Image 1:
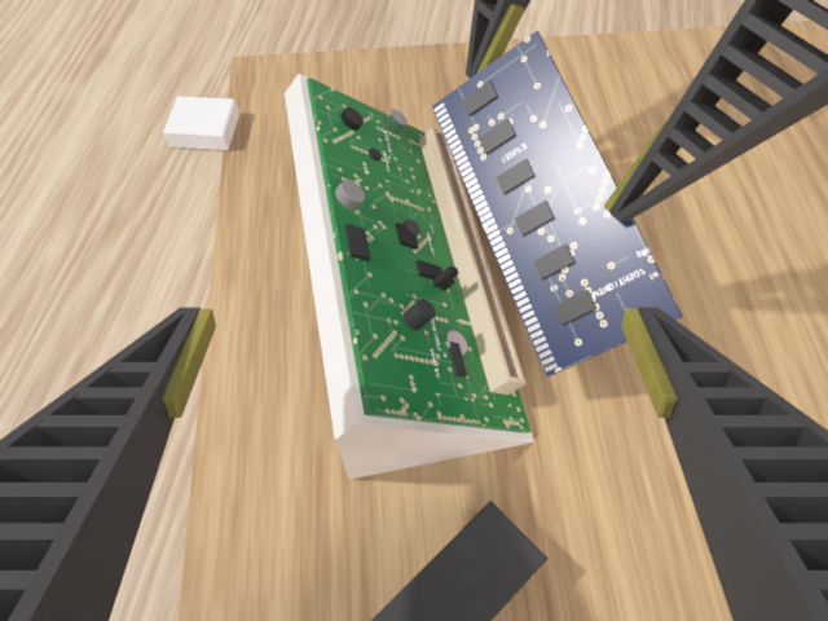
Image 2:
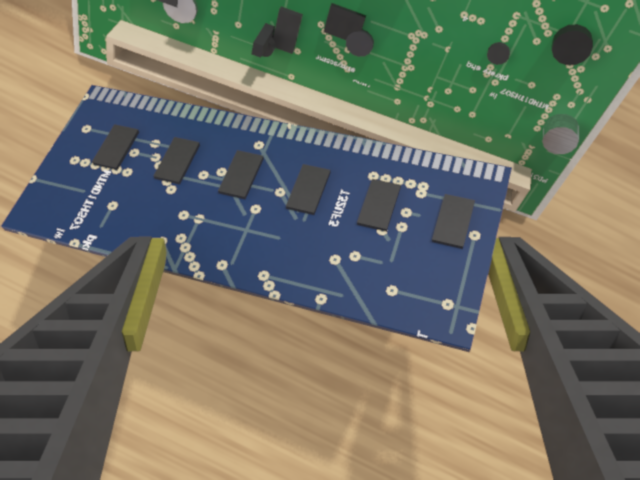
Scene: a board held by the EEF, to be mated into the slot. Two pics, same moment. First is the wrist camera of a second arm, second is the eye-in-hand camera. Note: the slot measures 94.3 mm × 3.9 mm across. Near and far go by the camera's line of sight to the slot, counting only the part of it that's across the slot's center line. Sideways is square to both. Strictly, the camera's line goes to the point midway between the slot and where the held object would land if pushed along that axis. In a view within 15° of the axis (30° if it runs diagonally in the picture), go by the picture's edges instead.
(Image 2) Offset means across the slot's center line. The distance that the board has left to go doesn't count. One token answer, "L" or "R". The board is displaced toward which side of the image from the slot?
L
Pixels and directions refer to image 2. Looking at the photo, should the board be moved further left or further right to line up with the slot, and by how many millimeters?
Further right, 5.4 mm
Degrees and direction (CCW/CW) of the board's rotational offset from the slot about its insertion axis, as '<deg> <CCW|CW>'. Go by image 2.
15 CCW
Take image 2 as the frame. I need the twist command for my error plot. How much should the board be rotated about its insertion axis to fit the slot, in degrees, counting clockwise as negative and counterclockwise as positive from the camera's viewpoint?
-15°
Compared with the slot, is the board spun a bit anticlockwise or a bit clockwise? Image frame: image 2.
anticlockwise
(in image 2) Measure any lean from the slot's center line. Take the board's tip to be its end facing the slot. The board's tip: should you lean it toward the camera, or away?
away
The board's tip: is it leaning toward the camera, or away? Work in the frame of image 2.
toward
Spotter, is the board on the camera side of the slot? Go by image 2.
Yes
